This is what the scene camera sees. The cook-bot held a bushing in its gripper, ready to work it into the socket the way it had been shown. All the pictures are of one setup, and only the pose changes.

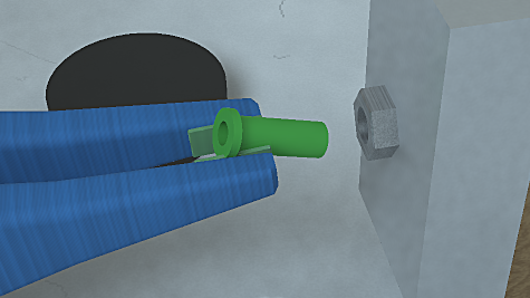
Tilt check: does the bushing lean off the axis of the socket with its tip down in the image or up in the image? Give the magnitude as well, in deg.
11° down
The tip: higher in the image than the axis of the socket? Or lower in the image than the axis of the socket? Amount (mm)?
1.8 mm lower
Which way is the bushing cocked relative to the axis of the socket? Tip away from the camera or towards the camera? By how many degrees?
18° away
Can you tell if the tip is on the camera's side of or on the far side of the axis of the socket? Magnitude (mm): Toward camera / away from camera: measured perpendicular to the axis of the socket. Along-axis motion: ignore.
5.9 mm to the camera's side
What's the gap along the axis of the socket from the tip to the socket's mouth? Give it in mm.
11.9 mm

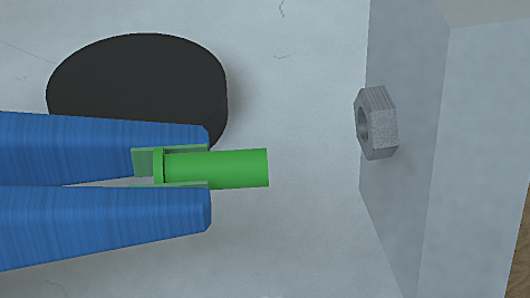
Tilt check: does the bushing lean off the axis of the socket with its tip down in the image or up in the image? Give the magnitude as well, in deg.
5° down
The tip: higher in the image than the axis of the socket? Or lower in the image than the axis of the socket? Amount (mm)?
5.9 mm lower
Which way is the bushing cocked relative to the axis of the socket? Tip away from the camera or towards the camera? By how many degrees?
8° towards
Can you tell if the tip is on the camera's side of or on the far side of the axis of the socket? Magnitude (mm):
16.3 mm to the camera's side
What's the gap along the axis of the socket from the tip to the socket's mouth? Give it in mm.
26.1 mm

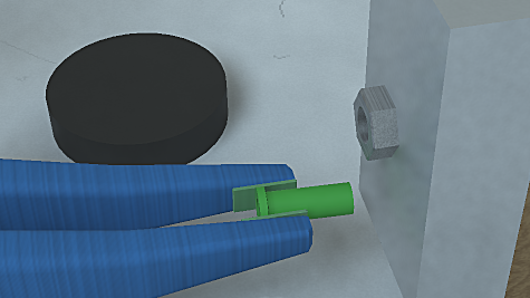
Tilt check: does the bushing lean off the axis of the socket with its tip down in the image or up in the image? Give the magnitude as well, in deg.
3° down
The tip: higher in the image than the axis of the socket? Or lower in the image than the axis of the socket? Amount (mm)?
17.0 mm lower
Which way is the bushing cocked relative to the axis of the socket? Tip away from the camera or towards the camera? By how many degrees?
3° towards
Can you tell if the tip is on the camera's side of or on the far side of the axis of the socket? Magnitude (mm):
23.4 mm to the far side
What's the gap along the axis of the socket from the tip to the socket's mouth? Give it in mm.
0.4 mm

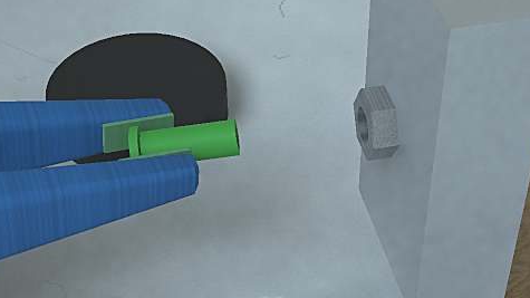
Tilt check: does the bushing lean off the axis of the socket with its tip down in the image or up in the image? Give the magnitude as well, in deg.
1° down
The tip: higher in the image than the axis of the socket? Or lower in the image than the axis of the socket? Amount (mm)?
1.7 mm higher
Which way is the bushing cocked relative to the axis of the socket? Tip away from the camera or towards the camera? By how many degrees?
12° towards
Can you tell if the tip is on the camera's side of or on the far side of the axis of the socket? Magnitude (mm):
1.2 mm to the camera's side
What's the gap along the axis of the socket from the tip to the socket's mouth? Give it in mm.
29.7 mm

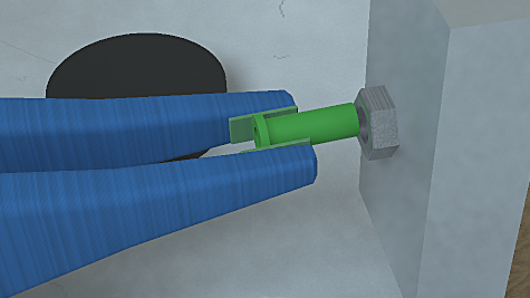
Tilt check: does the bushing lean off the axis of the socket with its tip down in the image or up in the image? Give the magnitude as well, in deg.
2° up
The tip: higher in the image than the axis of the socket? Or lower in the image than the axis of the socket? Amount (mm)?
1.7 mm higher
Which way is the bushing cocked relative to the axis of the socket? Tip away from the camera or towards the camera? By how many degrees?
0°
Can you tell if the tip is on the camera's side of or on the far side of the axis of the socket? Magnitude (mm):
6.4 mm to the far side
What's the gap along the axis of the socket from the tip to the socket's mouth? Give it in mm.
0.3 mm

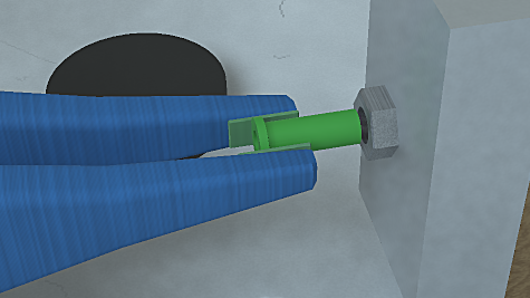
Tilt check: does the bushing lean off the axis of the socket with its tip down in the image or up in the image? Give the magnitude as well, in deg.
0°
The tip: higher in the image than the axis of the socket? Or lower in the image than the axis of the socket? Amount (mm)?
0.0 mm
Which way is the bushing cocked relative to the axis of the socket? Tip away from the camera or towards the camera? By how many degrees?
0°
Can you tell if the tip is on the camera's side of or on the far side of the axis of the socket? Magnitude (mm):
0.0 mm
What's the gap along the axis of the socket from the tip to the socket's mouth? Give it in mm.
1.5 mm

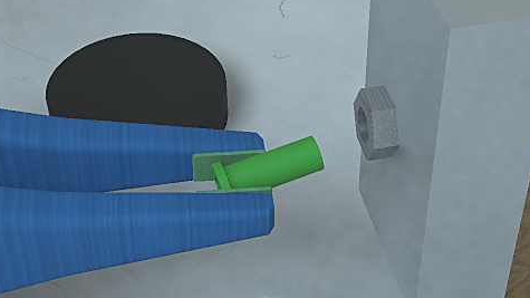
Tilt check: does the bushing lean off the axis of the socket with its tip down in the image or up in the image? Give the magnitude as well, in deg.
11° up
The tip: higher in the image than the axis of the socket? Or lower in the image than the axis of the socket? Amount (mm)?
4.6 mm lower
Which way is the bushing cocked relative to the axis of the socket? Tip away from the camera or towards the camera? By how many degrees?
0°
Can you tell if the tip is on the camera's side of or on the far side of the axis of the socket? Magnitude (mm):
2.1 mm to the camera's side
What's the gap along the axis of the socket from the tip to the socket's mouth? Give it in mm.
12.1 mm

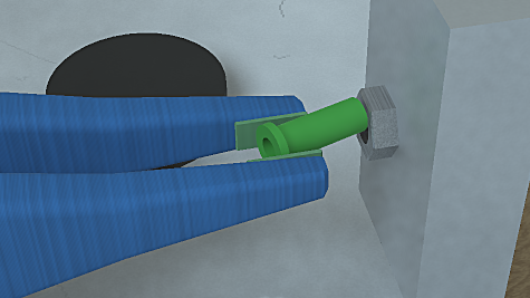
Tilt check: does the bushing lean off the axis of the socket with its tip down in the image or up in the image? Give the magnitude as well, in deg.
11° up
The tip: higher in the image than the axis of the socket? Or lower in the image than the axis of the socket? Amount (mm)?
2.7 mm higher
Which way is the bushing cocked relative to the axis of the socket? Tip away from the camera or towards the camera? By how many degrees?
16° away
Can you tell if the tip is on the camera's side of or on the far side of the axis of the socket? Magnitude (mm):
2.4 mm to the camera's side
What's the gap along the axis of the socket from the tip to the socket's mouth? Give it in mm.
1.5 mm
